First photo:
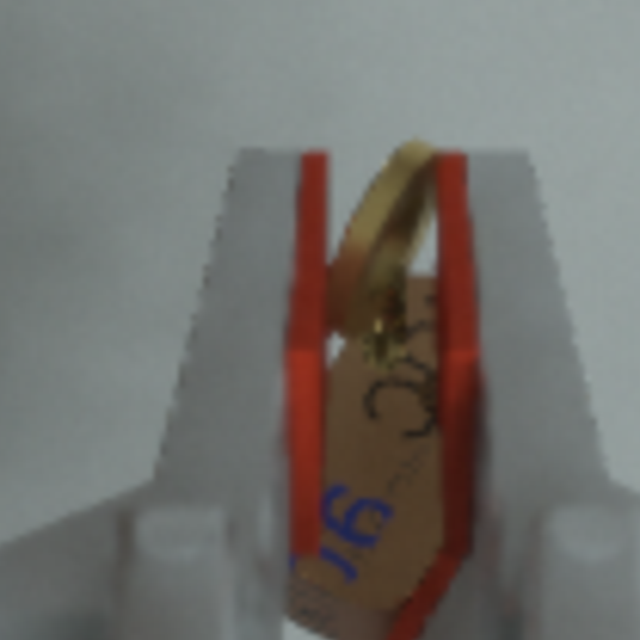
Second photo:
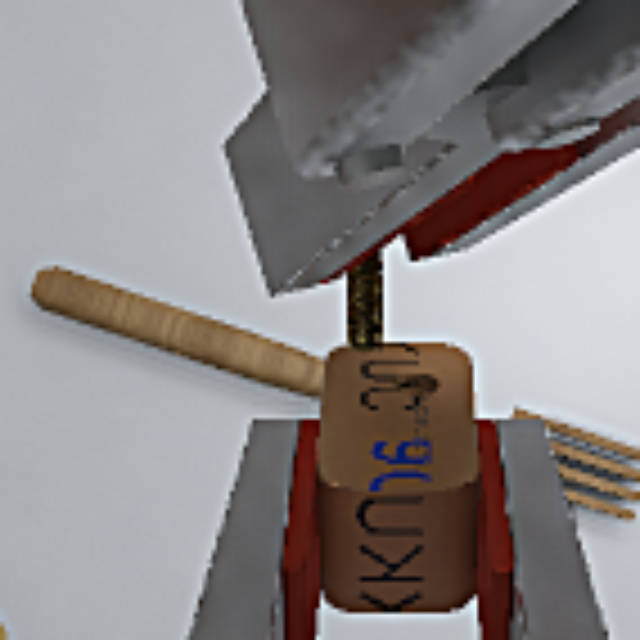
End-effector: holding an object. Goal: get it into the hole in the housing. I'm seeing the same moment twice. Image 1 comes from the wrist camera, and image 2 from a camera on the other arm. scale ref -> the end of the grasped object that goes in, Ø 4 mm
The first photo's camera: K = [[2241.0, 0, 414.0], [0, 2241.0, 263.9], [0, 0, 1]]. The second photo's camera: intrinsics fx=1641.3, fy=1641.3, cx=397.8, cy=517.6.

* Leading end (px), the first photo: (384, 352)
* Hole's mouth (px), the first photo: (446, 394)
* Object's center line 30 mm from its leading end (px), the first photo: (383, 193)
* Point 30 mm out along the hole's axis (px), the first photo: (457, 246)
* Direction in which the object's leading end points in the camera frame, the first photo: [-0.01, 0.44, 0.90]
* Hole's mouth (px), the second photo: (417, 384)
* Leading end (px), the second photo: (365, 344)
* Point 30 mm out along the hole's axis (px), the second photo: (418, 128)
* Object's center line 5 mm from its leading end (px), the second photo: (364, 303)
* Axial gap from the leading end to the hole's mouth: 6 mm
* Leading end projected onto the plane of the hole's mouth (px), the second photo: (365, 390)
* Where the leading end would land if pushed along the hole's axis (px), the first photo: (383, 378)

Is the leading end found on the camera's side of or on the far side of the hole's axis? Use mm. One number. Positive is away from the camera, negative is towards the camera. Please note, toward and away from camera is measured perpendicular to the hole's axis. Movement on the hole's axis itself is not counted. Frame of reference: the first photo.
1

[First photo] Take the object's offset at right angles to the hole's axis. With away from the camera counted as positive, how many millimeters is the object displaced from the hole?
1 mm

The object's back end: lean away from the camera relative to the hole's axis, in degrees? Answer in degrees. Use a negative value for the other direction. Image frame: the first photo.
0

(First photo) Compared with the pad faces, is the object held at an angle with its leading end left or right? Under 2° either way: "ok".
ok

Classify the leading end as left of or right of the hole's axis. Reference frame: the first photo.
Left

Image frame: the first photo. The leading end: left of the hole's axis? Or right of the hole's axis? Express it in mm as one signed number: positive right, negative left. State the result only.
-6
